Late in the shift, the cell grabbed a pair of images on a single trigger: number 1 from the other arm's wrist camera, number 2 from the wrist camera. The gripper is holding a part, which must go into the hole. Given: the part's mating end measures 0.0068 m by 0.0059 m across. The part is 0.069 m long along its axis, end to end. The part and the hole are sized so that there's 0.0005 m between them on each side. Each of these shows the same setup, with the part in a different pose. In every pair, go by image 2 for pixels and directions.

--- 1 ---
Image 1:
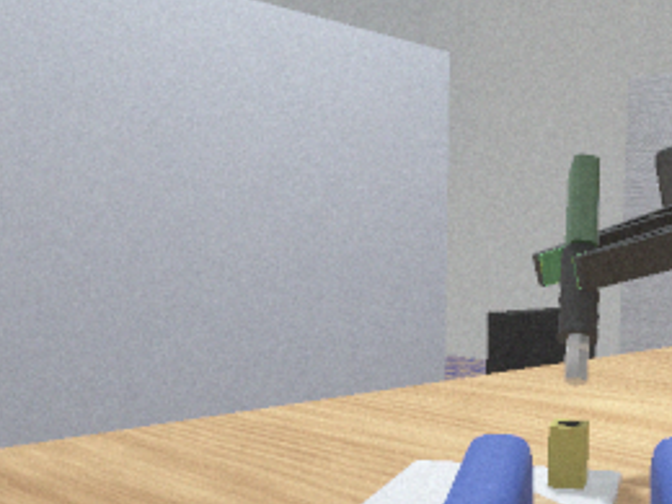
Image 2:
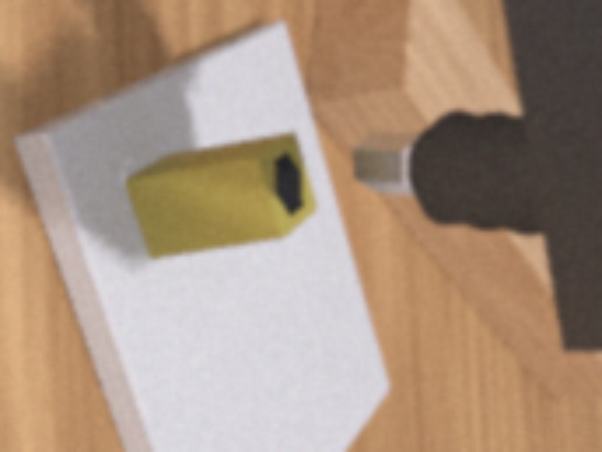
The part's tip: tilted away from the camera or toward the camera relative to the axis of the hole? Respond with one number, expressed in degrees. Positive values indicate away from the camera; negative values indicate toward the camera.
29

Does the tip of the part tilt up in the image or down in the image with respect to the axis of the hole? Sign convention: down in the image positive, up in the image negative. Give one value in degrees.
-9

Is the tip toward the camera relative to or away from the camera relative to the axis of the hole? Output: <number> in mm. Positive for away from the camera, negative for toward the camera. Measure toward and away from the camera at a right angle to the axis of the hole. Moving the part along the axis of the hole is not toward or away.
-1.5

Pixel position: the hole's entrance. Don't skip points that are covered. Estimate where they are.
[289, 184]

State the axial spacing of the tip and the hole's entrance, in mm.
11.1 mm

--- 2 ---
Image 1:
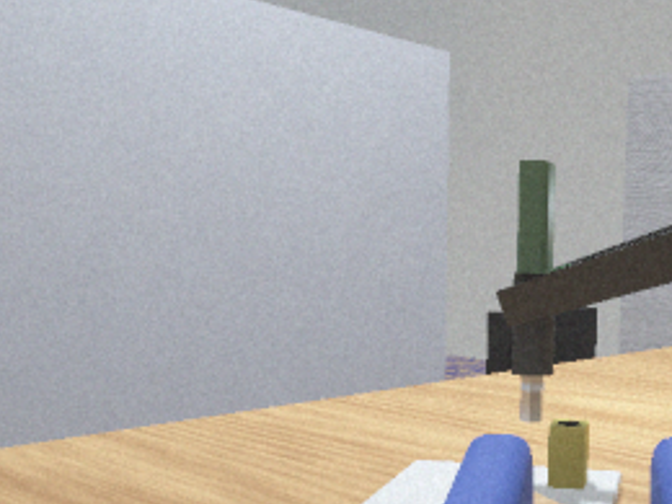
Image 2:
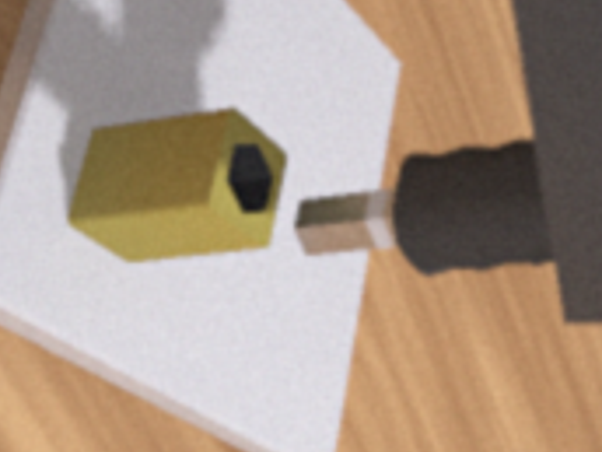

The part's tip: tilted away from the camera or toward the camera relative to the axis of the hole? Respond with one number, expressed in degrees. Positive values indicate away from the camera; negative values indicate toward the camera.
0

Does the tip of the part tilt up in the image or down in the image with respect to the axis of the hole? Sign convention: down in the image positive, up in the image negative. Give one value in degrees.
0

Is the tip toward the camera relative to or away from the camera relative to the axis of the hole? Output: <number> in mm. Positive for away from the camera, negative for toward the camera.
8.8

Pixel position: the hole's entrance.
[250, 178]

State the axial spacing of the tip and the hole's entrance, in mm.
0.3 mm

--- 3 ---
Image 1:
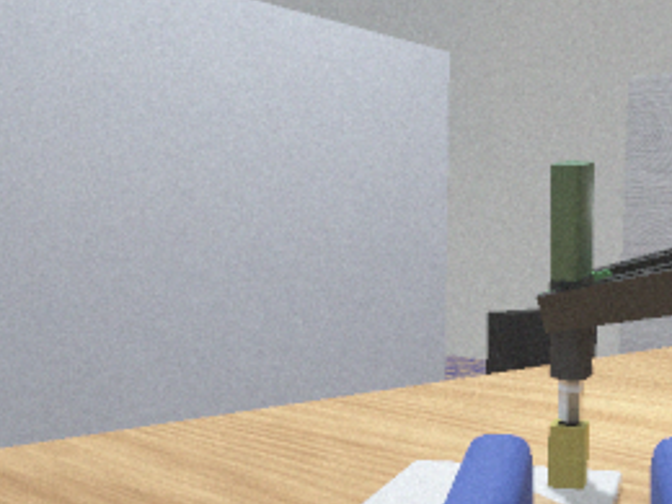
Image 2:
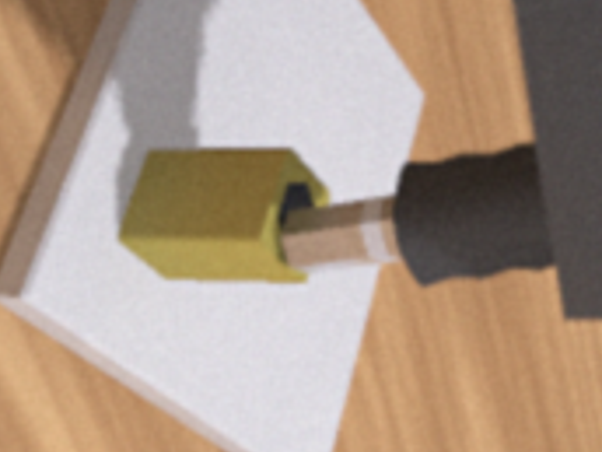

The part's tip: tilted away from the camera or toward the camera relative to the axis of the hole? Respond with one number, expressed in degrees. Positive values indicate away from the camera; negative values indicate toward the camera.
-5

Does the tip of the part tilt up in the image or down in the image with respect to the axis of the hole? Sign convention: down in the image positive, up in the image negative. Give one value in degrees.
9

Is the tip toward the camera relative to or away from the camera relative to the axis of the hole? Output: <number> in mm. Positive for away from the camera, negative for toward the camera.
-1.4

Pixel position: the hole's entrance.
[297, 216]

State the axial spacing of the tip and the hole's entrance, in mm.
0.7 mm

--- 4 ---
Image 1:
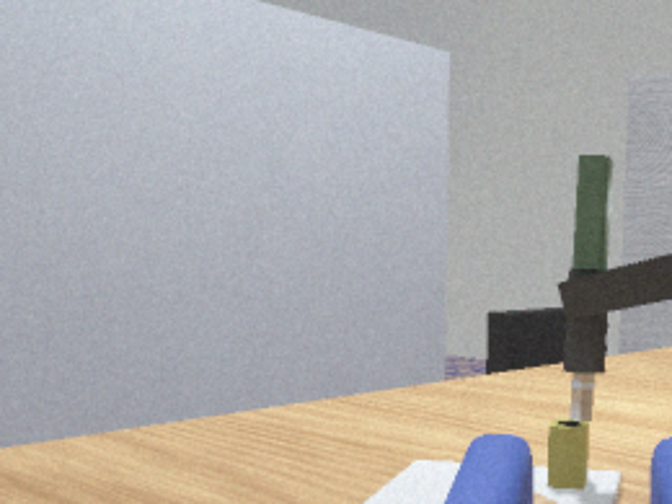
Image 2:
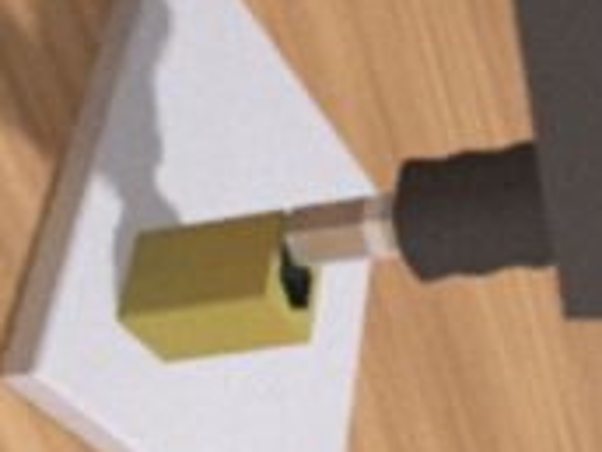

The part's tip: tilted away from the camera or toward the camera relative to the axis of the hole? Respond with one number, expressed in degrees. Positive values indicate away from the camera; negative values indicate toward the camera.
2

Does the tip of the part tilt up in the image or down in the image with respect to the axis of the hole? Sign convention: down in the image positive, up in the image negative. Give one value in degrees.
-1

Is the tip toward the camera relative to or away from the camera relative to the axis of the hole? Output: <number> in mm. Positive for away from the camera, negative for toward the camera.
-1.4

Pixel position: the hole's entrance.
[296, 276]

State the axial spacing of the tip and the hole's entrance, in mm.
1.8 mm

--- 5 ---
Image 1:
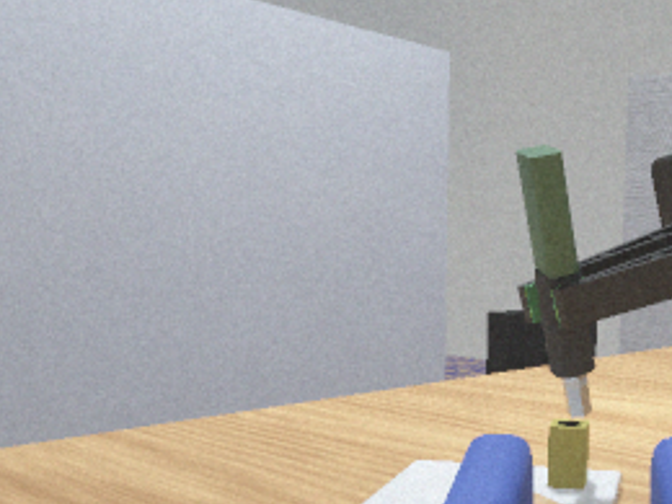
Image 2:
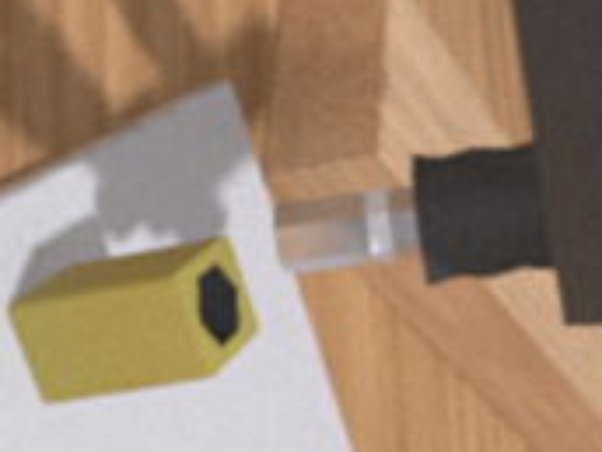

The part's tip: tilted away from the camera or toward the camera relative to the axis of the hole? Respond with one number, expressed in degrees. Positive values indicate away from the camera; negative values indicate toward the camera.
-18

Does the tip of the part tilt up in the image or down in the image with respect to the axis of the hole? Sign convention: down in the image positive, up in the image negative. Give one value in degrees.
-3

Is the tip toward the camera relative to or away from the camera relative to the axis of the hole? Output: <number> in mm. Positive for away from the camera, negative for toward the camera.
5.2

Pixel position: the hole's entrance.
[218, 304]

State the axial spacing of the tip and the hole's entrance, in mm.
4.3 mm
